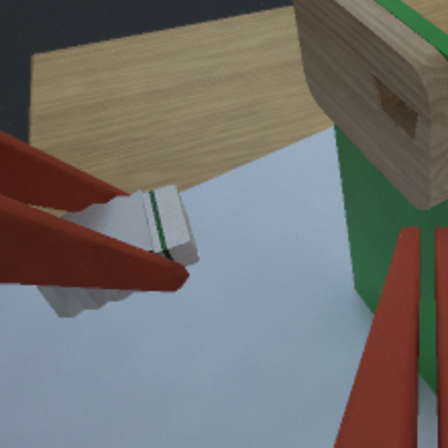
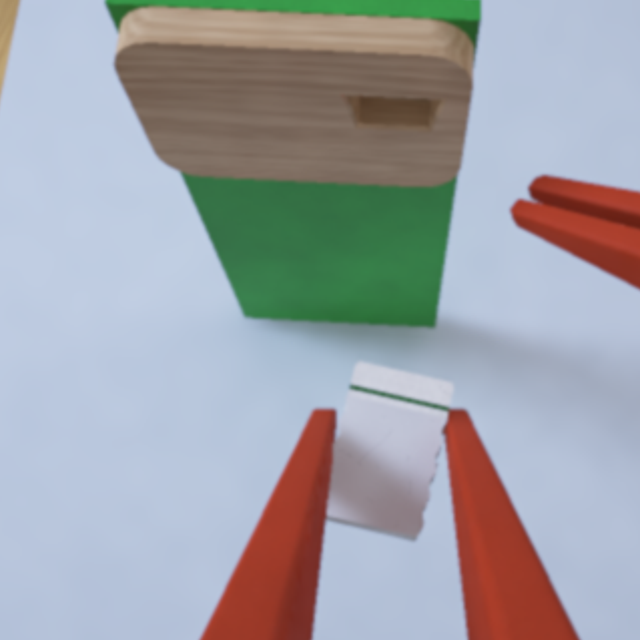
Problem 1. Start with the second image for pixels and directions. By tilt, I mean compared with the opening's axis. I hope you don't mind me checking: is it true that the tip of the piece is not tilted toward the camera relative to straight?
No
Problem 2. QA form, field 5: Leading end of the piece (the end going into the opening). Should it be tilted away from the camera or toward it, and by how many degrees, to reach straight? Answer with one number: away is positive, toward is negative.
2.3°
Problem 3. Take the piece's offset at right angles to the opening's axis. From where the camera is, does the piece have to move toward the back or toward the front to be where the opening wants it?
front
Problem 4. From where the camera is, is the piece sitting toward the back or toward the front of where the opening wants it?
back
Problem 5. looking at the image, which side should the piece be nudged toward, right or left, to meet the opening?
left
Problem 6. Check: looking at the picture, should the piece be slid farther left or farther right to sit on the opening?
Farther left
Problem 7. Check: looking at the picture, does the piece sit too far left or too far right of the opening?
Too far right
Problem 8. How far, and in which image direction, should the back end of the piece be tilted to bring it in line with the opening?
10.3° to the right
